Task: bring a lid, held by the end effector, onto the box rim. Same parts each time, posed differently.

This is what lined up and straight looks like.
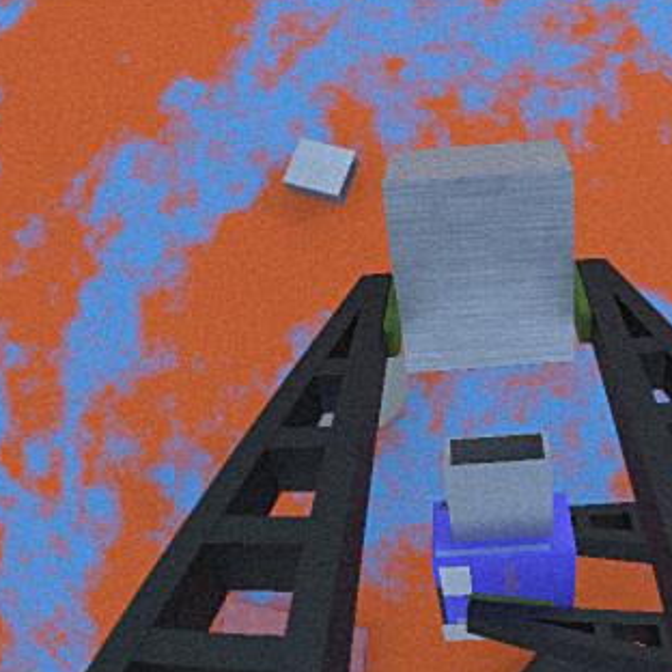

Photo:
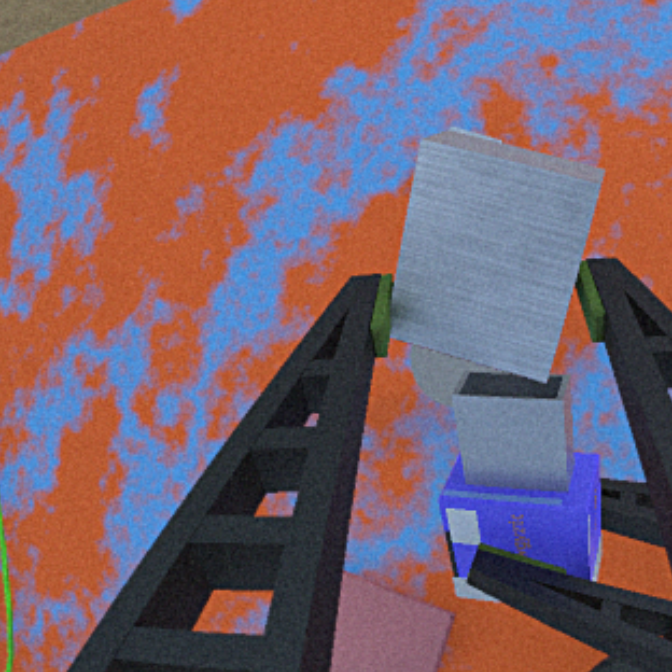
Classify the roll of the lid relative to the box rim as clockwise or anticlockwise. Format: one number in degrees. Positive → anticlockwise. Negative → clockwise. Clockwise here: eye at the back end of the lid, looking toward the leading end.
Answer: 2
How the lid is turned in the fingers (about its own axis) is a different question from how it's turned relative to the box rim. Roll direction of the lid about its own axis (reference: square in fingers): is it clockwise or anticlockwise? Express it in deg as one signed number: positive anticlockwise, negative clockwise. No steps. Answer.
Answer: -14
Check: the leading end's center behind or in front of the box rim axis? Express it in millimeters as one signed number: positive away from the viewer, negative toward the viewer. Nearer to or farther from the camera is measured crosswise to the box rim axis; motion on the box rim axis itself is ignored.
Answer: -3.3
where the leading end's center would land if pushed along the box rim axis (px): (482, 399)
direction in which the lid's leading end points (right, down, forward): [-0.21, 0.91, 0.37]
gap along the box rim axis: 10.2 mm

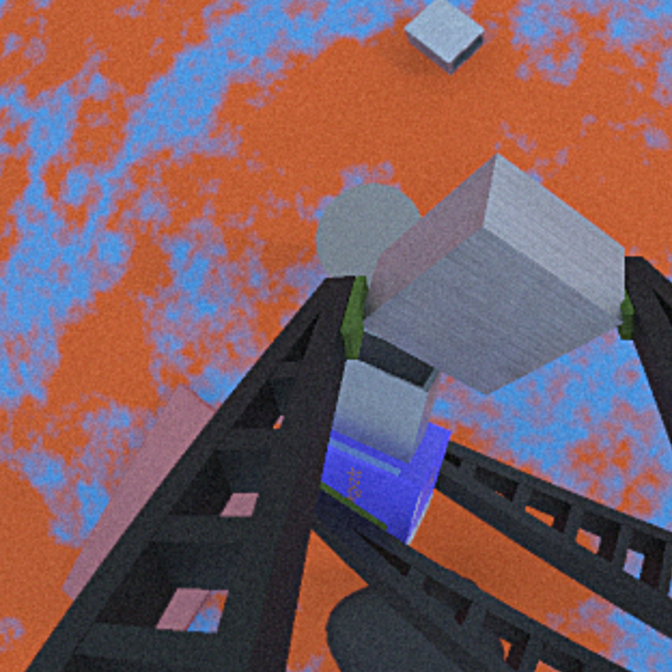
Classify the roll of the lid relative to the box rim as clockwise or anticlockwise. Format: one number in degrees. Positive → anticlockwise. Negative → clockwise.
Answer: 17
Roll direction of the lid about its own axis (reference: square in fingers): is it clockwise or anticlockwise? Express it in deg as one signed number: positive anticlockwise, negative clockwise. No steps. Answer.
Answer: -14
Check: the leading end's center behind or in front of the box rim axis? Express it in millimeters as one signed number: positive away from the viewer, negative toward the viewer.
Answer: 0.5
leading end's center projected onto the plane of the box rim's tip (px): (423, 361)
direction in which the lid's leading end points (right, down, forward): [-0.63, 0.41, 0.66]
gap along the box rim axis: 7.7 mm

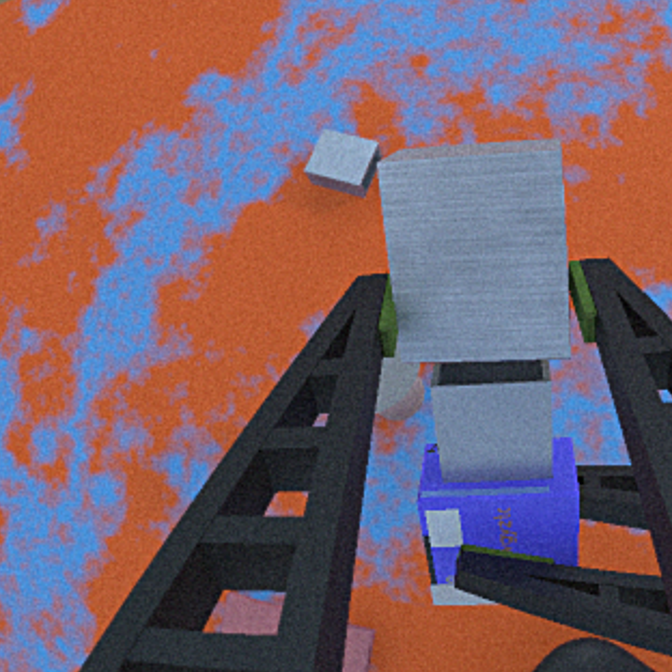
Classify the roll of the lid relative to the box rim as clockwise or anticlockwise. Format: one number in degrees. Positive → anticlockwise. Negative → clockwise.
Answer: -5
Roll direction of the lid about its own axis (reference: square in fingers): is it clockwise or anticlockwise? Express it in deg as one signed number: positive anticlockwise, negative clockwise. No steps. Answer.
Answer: -8
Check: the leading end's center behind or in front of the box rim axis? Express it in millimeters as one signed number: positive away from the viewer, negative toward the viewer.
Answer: -0.2
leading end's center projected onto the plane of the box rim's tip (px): (492, 371)
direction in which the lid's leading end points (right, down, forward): [0.08, 0.94, 0.34]
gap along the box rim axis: 4.9 mm

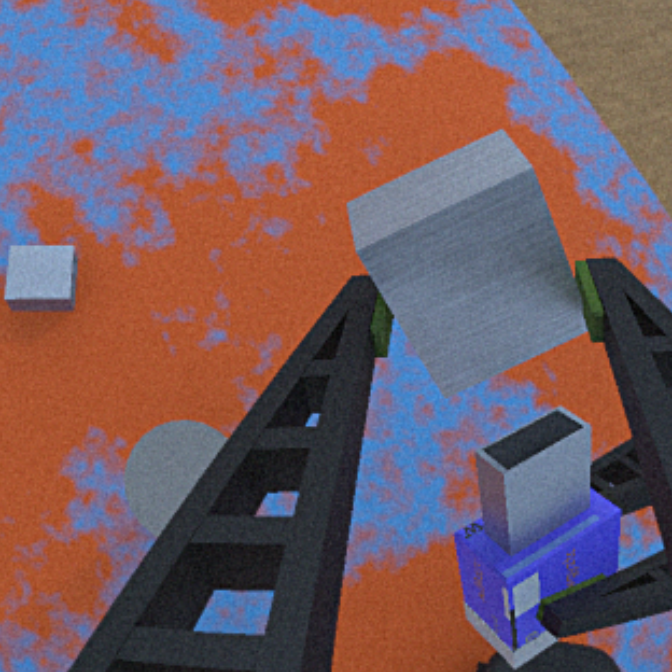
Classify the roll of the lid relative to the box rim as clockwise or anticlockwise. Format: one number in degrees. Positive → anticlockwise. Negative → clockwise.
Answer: -23
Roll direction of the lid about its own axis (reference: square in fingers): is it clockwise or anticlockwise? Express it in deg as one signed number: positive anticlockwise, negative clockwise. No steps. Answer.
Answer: 13
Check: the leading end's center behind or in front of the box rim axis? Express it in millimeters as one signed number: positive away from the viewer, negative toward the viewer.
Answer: 4.7
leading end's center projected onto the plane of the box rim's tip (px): (513, 422)
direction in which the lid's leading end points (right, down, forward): [0.35, 0.71, 0.62]
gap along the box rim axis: 16.2 mm

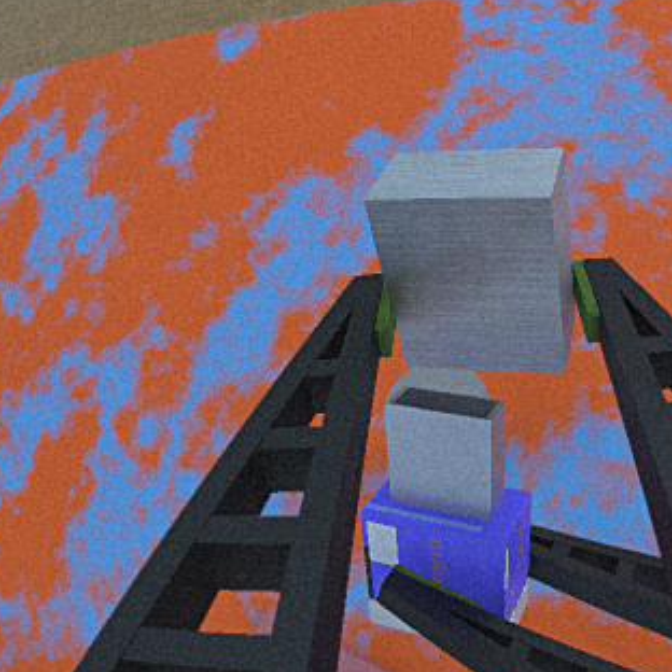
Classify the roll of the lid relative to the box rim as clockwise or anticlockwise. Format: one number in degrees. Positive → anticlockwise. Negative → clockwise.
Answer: 5
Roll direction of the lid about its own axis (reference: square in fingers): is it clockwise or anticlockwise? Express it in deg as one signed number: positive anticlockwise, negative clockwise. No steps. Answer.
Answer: -14
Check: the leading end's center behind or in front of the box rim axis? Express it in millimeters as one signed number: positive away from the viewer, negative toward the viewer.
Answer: -1.4
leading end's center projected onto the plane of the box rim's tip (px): (492, 405)
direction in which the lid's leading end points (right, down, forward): [0.13, 0.79, 0.60]
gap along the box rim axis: 10.9 mm

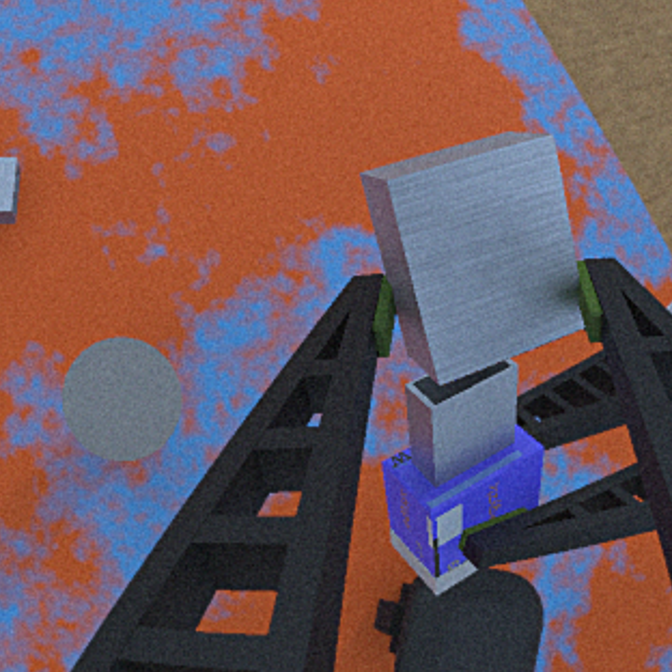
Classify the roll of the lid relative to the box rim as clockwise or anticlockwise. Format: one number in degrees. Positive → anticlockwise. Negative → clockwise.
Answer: -12
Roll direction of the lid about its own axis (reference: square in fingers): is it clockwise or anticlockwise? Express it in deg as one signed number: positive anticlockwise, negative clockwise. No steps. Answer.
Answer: 24
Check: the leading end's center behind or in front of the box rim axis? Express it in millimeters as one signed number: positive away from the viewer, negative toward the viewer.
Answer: -5.9
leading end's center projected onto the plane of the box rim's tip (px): (494, 398)
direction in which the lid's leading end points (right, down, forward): [0.20, 0.91, 0.35]
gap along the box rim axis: 11.2 mm

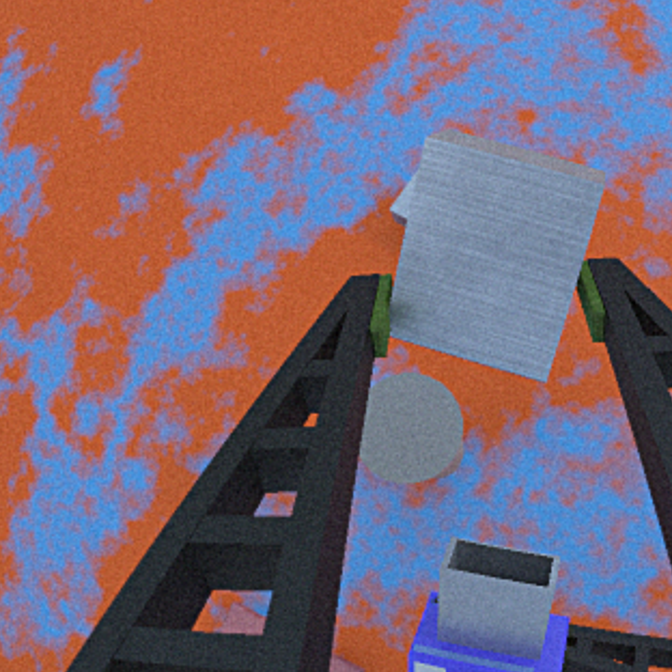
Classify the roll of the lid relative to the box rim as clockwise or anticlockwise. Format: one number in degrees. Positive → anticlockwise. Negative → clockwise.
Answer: 0
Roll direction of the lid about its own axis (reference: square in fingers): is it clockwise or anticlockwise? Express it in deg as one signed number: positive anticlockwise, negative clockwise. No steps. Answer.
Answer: -12
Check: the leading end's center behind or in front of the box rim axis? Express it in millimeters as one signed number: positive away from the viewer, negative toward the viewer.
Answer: 14.2
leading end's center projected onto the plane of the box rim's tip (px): (461, 500)
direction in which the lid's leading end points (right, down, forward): [-0.23, 0.91, 0.35]
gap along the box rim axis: 31.1 mm
